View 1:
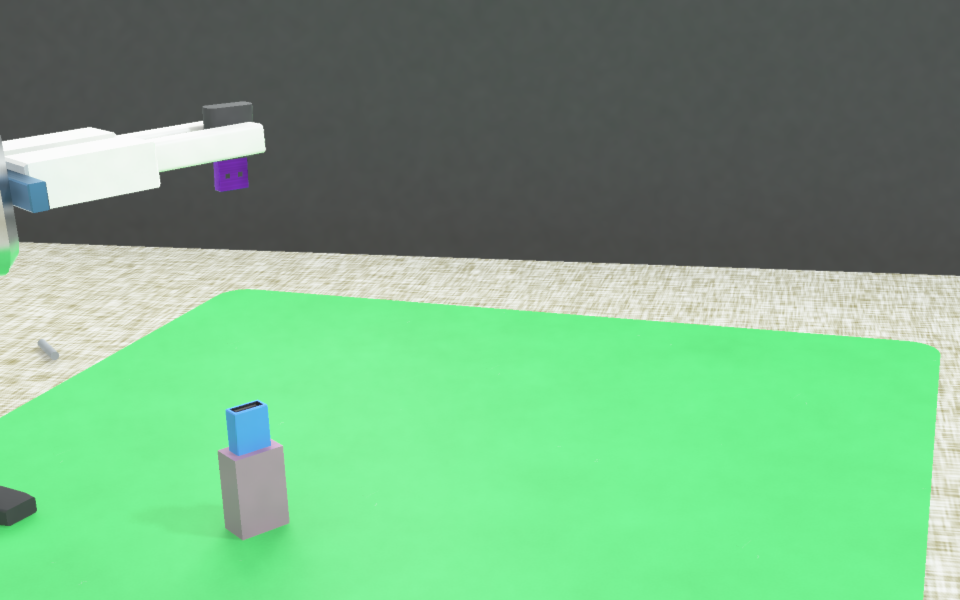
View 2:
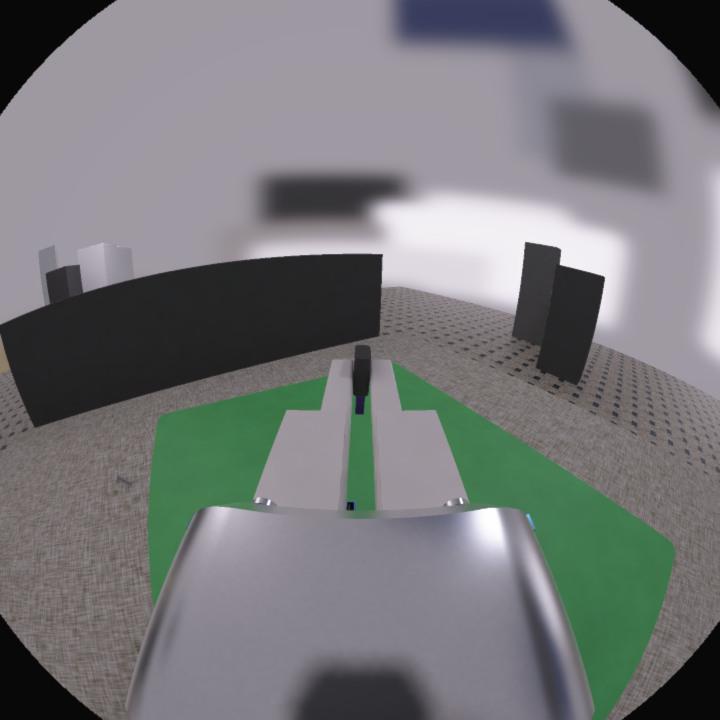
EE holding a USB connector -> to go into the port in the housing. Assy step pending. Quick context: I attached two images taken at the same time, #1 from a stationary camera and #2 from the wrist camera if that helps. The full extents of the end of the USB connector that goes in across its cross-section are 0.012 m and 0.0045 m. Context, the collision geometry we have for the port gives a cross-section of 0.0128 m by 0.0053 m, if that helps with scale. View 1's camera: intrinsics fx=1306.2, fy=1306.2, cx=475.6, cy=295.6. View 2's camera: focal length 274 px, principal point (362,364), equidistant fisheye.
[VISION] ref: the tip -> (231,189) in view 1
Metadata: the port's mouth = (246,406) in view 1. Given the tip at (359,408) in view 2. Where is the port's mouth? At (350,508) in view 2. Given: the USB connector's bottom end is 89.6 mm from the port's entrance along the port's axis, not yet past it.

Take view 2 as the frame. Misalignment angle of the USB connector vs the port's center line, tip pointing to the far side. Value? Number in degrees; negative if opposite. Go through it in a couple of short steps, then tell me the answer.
If it were straight, the USB connector would be seen about 56° from end-on
It's seen about 58° from end-on
Its top leans 58 - 56 = 2° to the far side, so its tip points to the near side
Answer: -2

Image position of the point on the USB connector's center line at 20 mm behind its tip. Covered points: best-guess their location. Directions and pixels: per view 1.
(229,136)

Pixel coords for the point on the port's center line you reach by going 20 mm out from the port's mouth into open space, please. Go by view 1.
(242,359)

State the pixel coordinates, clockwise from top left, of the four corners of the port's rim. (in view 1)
(228,409), (257,400), (263,404), (235,412)

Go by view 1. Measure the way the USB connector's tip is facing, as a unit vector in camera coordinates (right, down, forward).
[-0.01, 0.95, 0.31]

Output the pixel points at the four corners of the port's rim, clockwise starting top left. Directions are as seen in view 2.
(347,502), (354,502), (353,516), (346,515)

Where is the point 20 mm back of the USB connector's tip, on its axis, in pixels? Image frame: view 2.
(361,373)

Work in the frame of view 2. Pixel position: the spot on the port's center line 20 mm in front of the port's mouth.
(350,492)

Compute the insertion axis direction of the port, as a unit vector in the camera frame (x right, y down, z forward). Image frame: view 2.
[-0.02, 0.91, 0.42]

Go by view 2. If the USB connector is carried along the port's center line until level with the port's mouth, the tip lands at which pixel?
(357,509)

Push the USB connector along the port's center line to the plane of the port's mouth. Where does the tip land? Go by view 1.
(252,410)
